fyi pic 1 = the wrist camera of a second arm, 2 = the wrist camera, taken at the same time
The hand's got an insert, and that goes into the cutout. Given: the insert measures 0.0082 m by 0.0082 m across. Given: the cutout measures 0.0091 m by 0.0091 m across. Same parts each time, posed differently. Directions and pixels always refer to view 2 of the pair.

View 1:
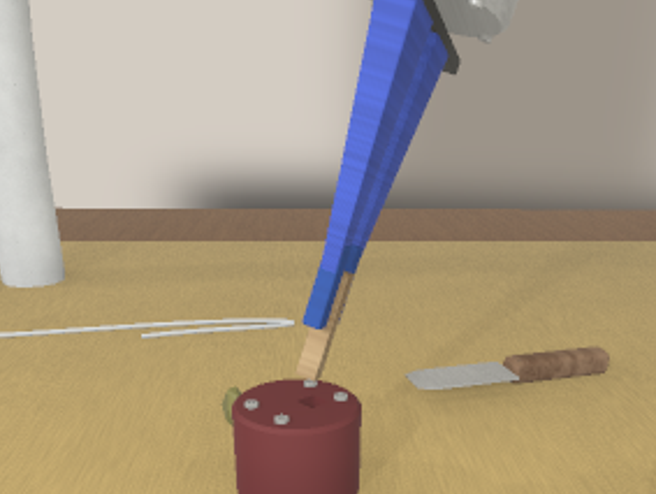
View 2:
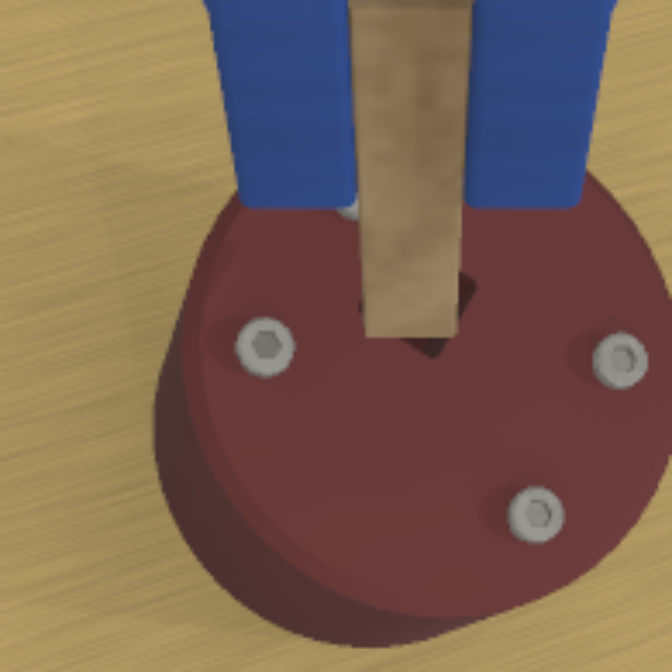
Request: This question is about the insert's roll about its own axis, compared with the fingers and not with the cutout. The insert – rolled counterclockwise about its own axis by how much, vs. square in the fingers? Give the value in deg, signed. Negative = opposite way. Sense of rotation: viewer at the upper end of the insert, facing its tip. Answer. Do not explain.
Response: 1
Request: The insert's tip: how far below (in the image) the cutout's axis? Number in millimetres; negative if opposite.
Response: 3
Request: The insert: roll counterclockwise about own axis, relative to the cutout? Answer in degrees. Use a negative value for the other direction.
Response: 28
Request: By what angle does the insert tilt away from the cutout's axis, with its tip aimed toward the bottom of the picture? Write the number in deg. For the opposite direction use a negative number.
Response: 14
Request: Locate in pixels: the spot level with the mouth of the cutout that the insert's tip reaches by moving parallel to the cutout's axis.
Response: (388, 324)

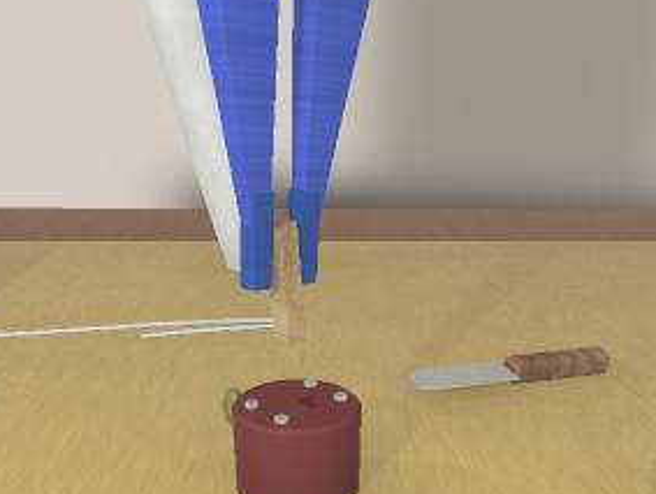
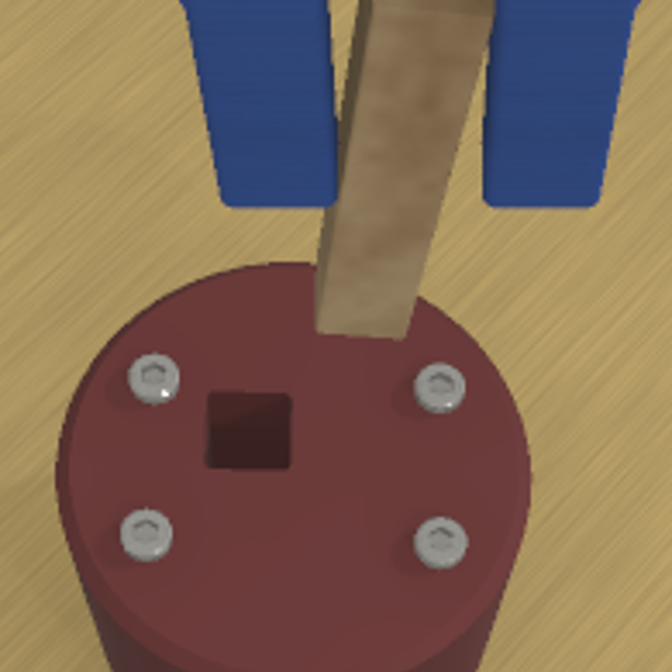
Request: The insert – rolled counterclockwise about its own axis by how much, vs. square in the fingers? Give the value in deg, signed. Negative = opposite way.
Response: 0
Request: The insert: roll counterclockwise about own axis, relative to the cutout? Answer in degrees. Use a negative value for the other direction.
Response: 0
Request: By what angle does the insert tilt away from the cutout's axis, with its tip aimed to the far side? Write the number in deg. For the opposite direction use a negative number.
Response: 0
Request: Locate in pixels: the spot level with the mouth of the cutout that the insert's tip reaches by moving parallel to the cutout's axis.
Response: (350, 433)

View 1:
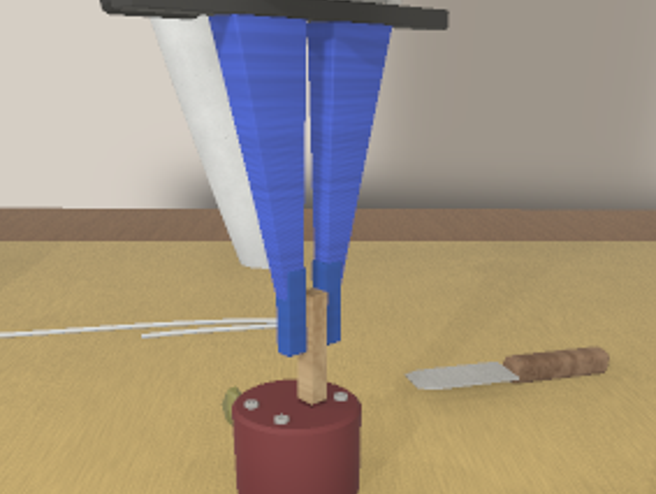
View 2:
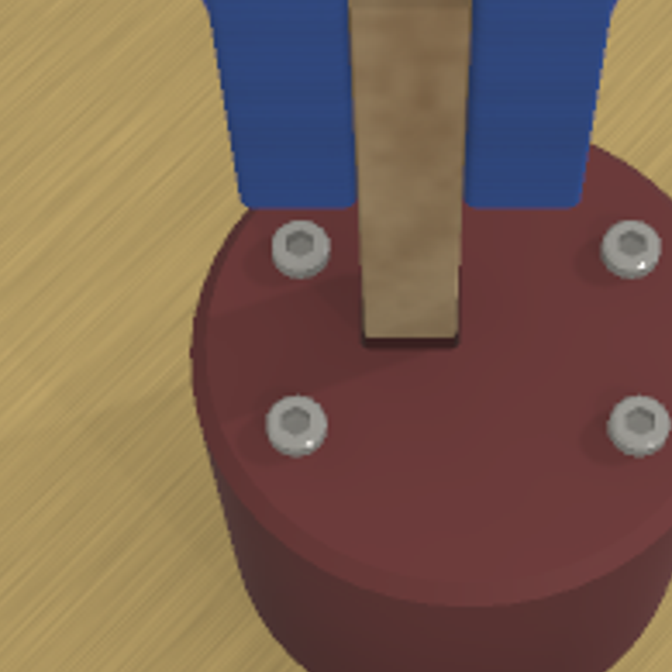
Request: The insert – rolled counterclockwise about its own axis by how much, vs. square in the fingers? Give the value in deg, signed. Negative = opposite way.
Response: 0
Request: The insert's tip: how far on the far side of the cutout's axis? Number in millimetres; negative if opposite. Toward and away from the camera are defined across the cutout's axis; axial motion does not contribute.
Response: 0
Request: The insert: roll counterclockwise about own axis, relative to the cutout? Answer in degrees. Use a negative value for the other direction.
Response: 0
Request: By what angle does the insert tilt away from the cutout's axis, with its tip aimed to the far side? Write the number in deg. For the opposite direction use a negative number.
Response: 0
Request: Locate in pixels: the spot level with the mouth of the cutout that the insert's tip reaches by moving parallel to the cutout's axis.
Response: (410, 304)

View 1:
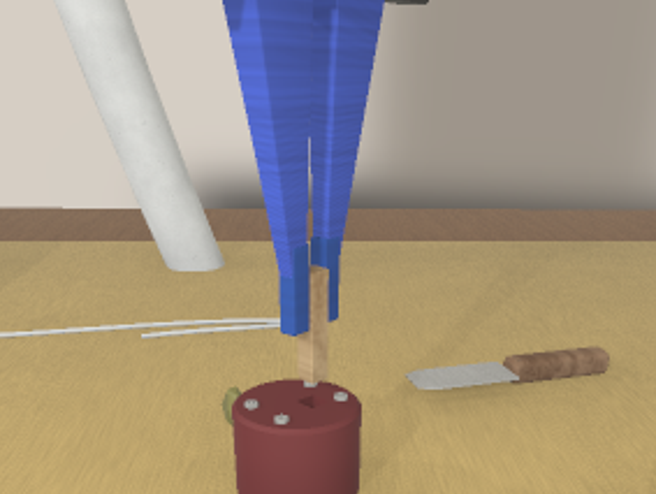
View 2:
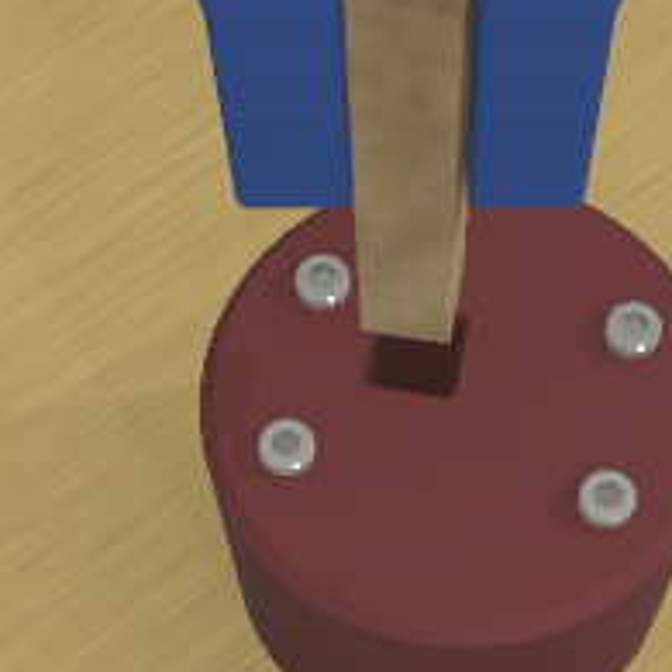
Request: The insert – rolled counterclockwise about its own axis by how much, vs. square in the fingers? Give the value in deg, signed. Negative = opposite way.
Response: -10
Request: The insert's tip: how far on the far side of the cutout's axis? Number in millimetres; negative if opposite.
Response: 0
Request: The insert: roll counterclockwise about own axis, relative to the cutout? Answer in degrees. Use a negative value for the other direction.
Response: 0
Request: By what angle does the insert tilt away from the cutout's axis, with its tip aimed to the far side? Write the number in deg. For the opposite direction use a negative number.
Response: 0
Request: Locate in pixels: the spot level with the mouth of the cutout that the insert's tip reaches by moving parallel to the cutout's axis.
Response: (412, 350)

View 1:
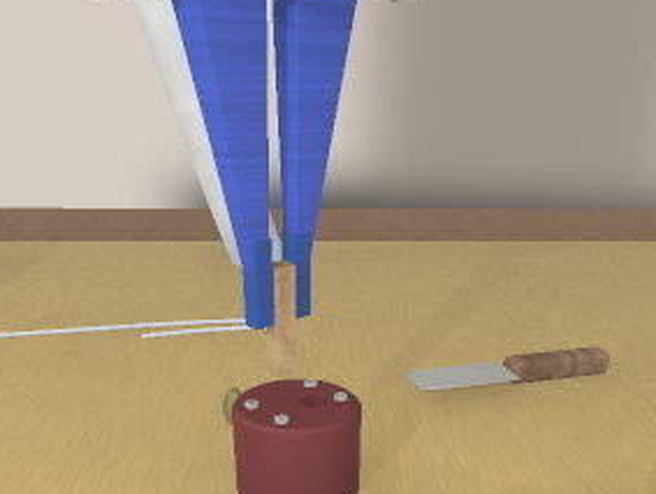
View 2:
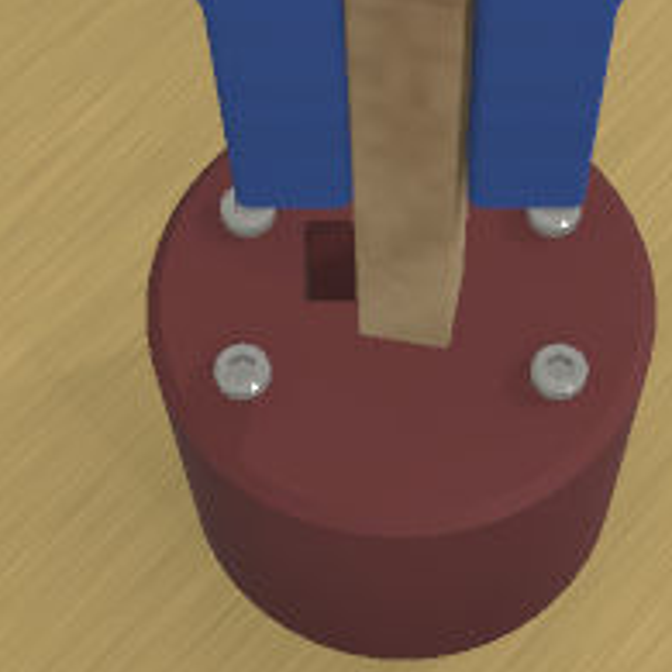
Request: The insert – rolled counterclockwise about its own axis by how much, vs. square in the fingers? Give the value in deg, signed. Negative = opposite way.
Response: -10
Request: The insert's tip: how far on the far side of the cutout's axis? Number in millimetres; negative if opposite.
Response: -11
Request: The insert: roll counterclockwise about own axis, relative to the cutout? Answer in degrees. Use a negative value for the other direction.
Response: -10
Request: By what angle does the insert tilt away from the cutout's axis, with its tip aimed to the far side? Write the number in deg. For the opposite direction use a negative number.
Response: -1
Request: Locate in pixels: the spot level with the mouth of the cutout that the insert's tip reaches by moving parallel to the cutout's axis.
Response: (411, 359)

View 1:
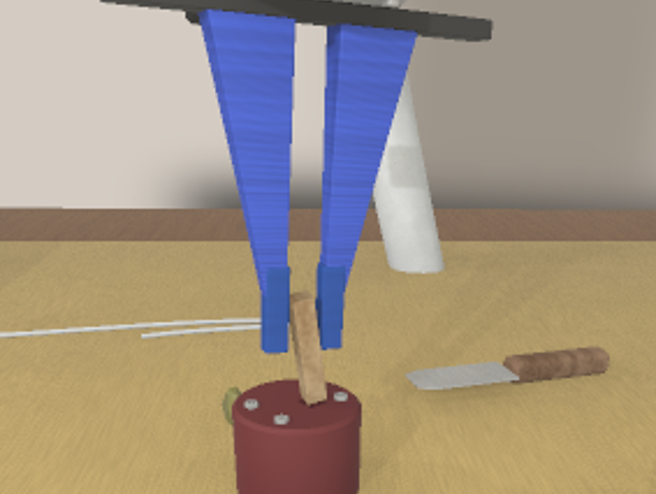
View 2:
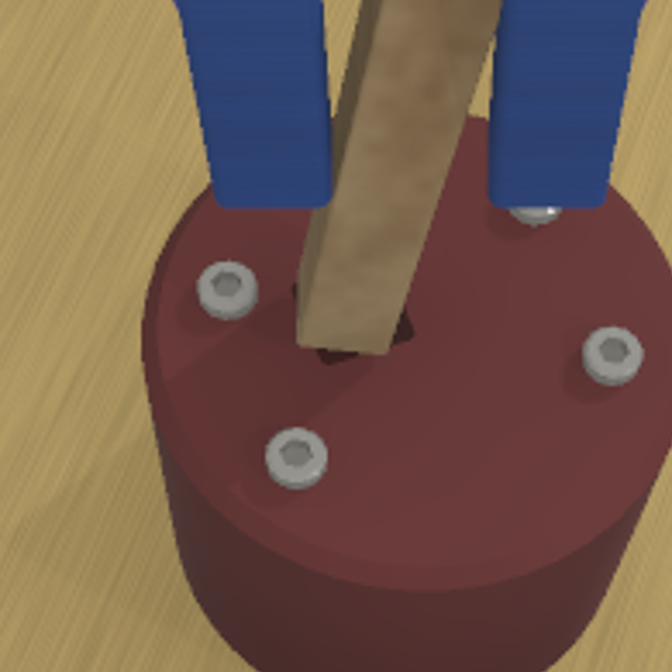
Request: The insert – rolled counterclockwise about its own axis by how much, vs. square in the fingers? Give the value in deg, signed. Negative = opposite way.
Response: 1
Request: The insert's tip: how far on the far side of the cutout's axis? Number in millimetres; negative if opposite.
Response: -1
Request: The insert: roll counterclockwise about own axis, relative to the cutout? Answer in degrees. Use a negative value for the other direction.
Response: -21
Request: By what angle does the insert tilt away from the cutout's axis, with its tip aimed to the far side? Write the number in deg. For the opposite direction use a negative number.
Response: -4
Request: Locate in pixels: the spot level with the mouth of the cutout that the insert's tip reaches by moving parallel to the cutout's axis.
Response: (342, 319)
